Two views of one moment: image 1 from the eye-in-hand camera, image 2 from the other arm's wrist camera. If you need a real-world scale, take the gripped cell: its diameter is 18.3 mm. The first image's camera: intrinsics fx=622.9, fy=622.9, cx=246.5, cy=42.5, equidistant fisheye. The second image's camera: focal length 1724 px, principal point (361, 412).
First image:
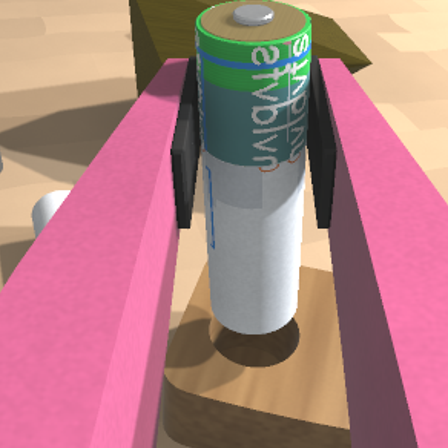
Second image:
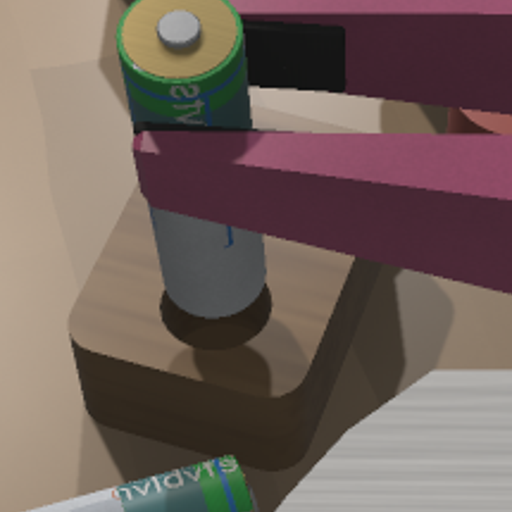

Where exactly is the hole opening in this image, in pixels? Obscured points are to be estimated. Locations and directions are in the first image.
(254, 331)
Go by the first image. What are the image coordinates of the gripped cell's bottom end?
(254, 303)
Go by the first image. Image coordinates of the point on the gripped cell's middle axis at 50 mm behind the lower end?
(253, 102)
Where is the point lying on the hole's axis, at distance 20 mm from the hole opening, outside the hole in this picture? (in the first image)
(265, 272)
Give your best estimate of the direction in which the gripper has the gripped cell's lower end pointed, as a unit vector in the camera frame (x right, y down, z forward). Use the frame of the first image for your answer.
[0.01, 0.91, 0.42]
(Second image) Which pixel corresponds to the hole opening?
(216, 304)
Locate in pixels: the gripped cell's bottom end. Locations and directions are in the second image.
(214, 274)
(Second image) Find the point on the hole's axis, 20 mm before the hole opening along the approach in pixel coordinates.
(209, 234)
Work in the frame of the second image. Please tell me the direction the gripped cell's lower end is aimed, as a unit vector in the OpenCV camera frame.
[0.00, 0.46, 0.89]
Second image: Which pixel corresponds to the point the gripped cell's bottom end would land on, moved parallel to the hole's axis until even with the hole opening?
(218, 310)
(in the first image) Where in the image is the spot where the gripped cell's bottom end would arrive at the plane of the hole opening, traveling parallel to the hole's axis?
(248, 333)
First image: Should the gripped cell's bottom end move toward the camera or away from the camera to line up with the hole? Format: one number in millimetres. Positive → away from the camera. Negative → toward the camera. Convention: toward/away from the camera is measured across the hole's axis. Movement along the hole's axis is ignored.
0.7
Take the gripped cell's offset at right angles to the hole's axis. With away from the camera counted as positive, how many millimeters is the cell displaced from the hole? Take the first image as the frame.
-0.7 mm
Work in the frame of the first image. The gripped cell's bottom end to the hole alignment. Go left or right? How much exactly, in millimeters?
Right, 1.2 mm
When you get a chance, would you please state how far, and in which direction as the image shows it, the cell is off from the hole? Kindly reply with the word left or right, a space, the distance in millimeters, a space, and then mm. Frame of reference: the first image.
left 1.2 mm
